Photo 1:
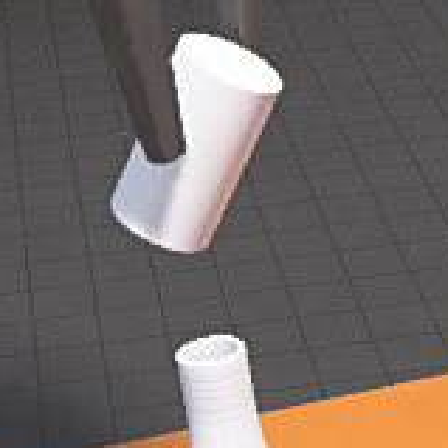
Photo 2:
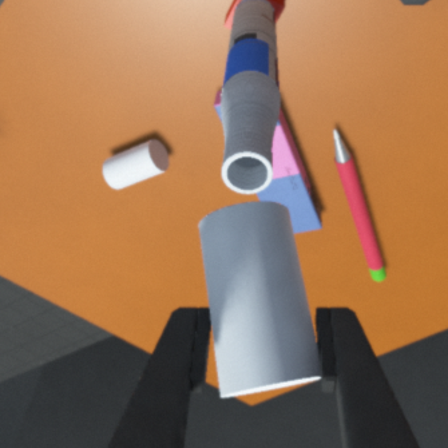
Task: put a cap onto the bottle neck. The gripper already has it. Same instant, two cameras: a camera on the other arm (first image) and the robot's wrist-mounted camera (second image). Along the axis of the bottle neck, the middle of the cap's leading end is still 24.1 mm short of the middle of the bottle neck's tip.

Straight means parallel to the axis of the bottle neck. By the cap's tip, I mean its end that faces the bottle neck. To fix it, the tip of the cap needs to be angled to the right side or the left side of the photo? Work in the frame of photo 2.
It needs to be angled to the right side.
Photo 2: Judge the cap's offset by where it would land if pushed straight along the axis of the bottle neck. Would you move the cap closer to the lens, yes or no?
No
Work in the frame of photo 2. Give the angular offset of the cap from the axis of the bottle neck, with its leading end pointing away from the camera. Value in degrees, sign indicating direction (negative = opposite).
-31
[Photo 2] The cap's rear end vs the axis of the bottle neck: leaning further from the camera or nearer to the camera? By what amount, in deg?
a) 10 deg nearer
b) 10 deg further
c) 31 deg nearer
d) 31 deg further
d
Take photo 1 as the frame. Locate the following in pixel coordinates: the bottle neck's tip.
(210, 350)
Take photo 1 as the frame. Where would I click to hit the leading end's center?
(159, 222)
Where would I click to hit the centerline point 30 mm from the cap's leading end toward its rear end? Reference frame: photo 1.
(226, 72)
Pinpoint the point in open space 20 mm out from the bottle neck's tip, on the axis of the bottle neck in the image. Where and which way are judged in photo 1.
(192, 246)
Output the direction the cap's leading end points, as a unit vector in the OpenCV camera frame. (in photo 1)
[-0.42, 0.77, 0.49]
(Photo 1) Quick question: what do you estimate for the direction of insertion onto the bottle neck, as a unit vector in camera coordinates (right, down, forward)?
[0.14, 0.88, 0.46]
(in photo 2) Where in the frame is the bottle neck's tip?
(247, 173)
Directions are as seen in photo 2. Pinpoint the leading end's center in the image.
(244, 218)
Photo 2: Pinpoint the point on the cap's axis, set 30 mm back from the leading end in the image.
(270, 375)
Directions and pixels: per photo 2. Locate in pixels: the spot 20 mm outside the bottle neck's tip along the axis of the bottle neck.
(245, 227)
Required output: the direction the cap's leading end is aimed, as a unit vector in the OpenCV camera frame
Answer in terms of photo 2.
[-0.17, -0.89, 0.42]
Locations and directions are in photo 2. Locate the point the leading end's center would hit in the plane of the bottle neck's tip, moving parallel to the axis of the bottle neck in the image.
(247, 153)
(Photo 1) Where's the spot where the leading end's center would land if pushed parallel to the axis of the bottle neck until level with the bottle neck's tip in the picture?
(182, 347)
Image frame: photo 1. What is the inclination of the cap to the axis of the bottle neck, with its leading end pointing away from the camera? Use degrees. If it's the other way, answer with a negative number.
10
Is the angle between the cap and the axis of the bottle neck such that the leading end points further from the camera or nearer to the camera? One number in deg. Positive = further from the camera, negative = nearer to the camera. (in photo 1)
10
